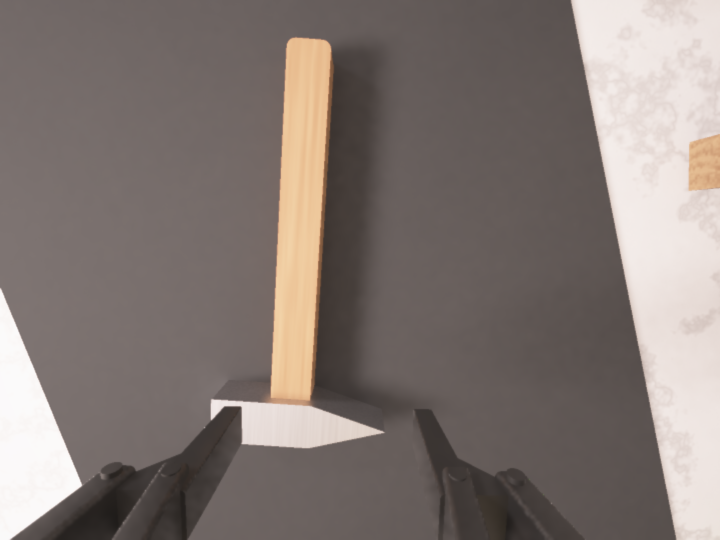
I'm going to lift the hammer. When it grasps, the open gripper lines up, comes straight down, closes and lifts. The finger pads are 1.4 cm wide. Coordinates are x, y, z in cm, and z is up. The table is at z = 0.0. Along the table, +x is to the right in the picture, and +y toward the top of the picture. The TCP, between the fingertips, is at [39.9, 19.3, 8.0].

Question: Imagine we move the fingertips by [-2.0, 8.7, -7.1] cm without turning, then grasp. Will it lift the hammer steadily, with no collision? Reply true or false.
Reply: false

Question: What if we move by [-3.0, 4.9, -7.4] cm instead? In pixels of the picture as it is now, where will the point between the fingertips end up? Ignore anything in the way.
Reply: [285, 271]

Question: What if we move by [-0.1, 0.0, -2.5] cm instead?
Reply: [331, 393]

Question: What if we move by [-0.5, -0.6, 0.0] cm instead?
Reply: [313, 441]

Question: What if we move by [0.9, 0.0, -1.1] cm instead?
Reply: [352, 410]

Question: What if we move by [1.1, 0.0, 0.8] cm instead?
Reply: [358, 439]

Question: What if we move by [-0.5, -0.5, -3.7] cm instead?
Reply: [324, 390]

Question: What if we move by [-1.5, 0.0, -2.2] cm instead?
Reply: [297, 396]
